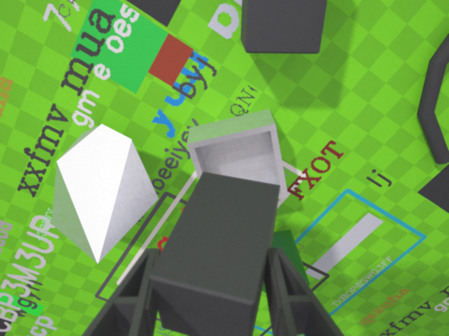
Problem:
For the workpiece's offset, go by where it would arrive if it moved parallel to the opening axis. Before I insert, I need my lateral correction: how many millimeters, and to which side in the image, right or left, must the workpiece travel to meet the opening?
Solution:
1.5 mm, right

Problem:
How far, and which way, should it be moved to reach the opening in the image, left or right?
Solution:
1.5 mm right

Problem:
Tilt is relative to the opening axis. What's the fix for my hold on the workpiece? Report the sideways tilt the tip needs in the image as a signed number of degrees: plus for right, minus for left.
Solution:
-18°

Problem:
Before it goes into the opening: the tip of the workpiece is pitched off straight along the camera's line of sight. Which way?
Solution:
Toward the lens

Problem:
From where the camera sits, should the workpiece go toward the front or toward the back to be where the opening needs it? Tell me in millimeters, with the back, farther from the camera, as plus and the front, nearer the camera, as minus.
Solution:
+6.1 mm

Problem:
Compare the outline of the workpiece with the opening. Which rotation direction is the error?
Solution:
Clockwise

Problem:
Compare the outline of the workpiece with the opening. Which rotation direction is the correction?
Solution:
Counterclockwise
